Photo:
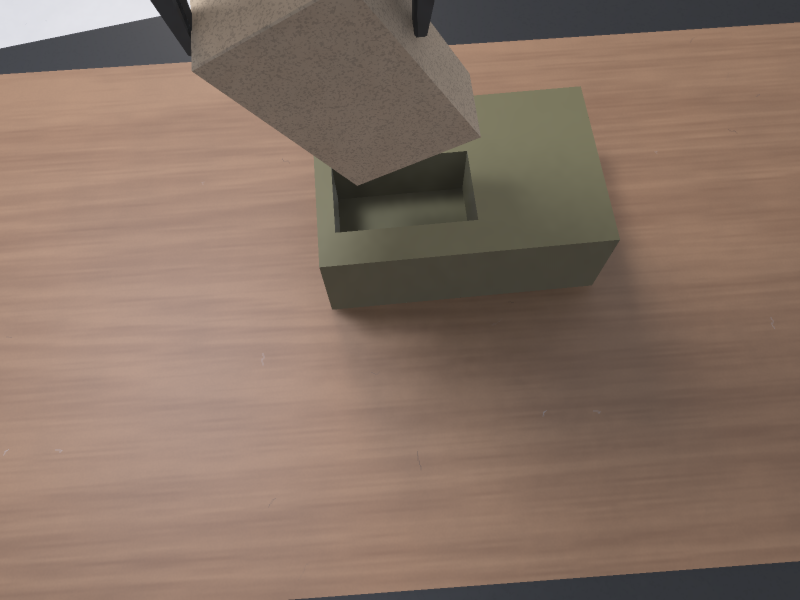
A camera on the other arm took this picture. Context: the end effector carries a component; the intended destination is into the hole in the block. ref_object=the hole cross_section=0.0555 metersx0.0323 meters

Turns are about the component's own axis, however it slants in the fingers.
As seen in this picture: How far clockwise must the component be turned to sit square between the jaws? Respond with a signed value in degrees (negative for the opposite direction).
1.4

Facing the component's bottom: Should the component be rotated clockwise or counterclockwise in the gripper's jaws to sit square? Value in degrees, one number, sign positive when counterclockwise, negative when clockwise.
1.4

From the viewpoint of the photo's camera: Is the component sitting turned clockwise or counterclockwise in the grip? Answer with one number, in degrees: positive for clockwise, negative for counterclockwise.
-1.4
